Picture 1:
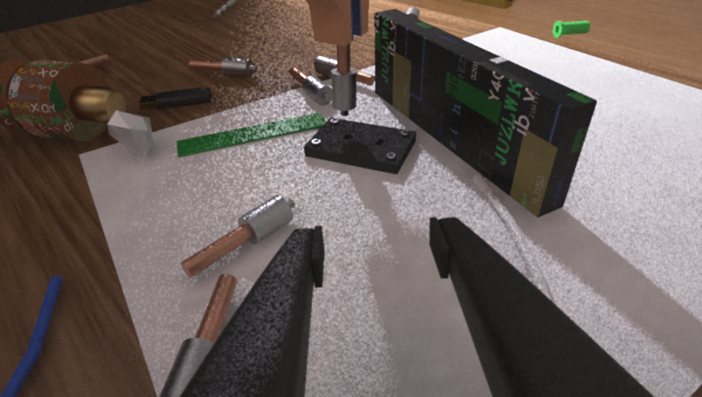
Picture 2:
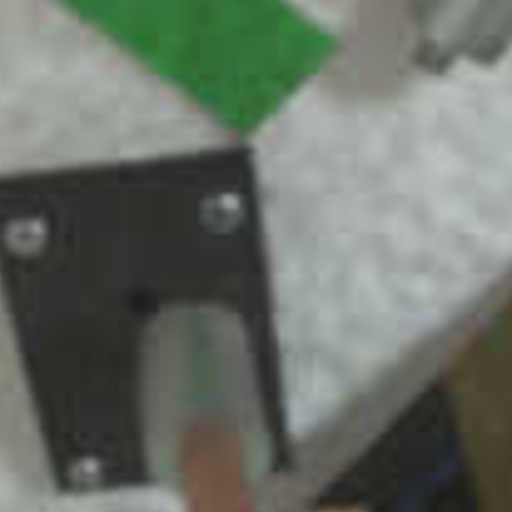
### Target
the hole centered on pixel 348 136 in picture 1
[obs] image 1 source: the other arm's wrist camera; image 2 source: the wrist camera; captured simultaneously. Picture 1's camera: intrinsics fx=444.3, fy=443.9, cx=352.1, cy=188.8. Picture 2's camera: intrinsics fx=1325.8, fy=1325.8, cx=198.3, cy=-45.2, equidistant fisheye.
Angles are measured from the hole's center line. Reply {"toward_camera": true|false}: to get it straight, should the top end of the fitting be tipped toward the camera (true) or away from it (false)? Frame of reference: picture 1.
{"toward_camera": true}
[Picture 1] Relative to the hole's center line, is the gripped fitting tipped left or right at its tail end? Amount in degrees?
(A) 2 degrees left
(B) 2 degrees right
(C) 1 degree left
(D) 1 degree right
B
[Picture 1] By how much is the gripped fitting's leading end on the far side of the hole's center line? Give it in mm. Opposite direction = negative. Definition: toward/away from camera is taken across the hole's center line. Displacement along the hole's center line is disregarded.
8.3
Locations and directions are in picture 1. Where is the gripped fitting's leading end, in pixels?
x=344, y=114
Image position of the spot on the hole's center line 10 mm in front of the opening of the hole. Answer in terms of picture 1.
x=347, y=121
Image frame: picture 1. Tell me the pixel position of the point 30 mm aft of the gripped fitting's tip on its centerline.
x=343, y=64
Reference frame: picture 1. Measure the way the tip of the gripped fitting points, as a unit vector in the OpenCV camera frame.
[0.01, 0.83, 0.55]
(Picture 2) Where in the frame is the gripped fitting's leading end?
x=187, y=319
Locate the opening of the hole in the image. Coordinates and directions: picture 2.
x=140, y=305
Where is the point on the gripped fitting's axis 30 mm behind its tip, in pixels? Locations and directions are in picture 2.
x=213, y=479
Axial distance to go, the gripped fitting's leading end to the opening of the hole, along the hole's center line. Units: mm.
10.3 mm
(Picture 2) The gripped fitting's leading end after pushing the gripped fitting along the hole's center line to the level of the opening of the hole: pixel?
x=185, y=273
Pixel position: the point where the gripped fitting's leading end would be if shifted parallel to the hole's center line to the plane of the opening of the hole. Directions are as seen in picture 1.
x=345, y=129
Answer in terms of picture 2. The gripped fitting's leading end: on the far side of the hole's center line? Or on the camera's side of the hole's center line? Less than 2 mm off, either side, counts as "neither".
Camera's side
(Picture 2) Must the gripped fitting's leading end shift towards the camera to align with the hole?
No
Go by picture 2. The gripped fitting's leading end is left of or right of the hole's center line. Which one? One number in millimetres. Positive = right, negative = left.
6.3
